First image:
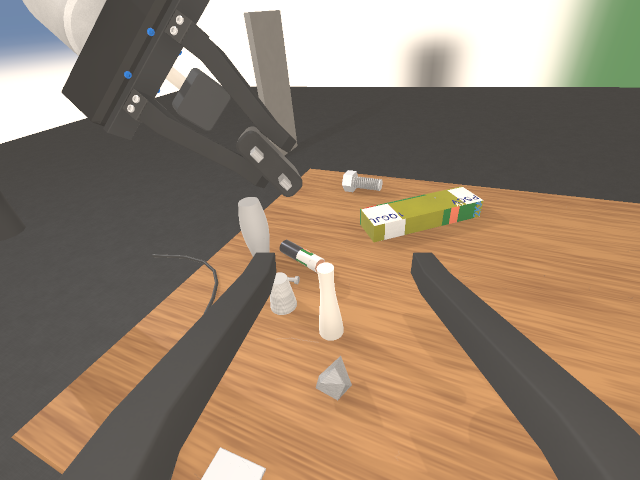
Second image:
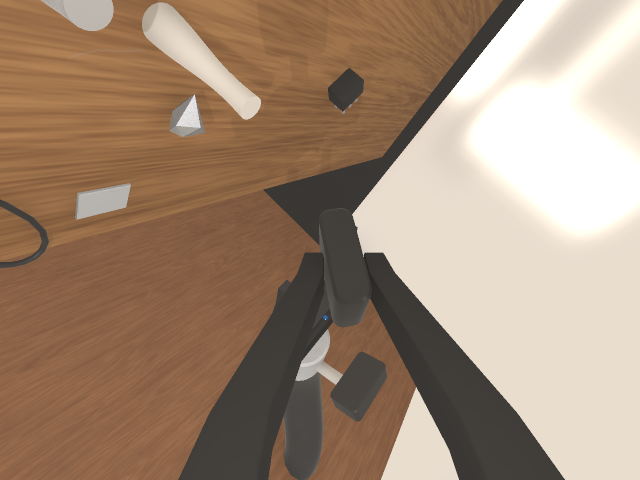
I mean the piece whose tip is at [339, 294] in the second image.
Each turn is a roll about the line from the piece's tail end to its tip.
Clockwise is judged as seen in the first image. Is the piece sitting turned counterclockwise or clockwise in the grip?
clockwise

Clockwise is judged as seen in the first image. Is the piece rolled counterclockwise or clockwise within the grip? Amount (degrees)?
10° clockwise

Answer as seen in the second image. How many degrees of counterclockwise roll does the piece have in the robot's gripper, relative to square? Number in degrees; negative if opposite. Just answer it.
10

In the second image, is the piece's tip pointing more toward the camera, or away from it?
away

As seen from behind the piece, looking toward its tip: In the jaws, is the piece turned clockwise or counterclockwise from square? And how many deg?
10° counterclockwise
